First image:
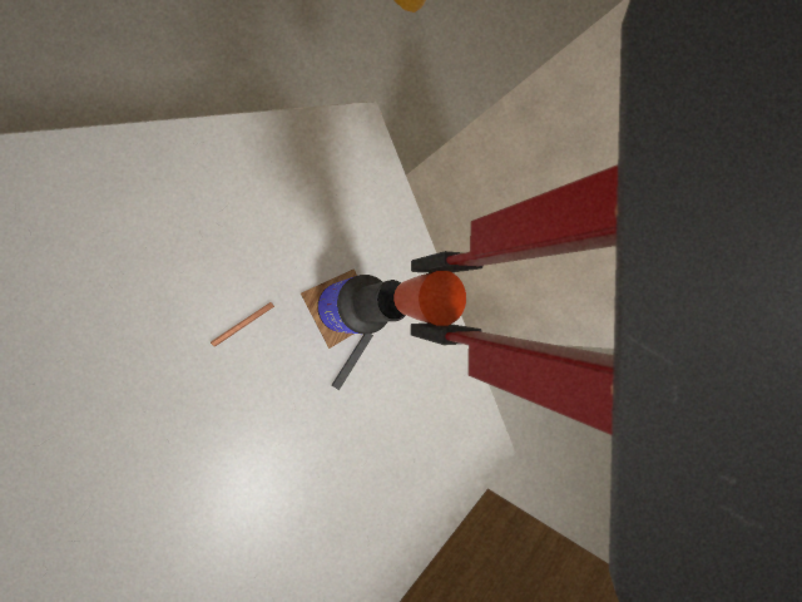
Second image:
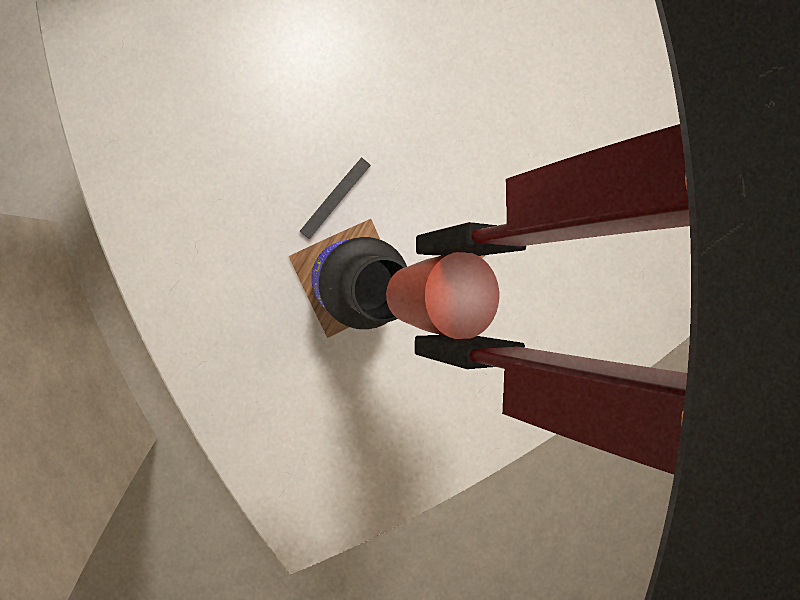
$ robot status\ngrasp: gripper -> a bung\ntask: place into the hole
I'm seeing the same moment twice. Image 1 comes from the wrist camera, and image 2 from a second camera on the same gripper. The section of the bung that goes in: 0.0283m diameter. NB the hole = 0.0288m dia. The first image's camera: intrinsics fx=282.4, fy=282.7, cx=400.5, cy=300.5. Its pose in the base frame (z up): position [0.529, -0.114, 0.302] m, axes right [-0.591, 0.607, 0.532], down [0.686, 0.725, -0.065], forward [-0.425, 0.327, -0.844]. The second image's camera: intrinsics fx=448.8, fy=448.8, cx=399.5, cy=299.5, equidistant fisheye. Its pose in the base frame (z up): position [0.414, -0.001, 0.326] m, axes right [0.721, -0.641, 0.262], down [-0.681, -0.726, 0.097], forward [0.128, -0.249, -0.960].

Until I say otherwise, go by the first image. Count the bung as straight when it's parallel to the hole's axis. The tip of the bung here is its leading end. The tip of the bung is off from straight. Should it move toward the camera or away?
toward
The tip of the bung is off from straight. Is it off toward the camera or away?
away
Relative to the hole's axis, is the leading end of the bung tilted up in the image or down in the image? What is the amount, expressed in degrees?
up, 4 deg
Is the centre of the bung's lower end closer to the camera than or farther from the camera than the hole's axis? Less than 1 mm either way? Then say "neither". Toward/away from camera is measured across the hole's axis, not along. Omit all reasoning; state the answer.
closer
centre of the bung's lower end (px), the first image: (410, 297)
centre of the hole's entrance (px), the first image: (394, 300)
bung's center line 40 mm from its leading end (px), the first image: (442, 298)
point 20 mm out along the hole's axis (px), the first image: (408, 298)
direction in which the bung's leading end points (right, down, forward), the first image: [-0.40, -0.02, 0.92]
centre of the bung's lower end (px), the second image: (412, 294)
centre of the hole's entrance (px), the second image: (384, 289)
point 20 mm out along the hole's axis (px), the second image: (394, 293)
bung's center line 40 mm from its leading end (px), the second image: (462, 295)
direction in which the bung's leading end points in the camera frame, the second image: [-0.40, -0.02, 0.92]
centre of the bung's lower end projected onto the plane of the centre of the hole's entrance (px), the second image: (394, 289)
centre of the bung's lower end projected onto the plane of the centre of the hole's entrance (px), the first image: (388, 300)
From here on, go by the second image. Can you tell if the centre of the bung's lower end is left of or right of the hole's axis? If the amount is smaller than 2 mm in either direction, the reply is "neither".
right
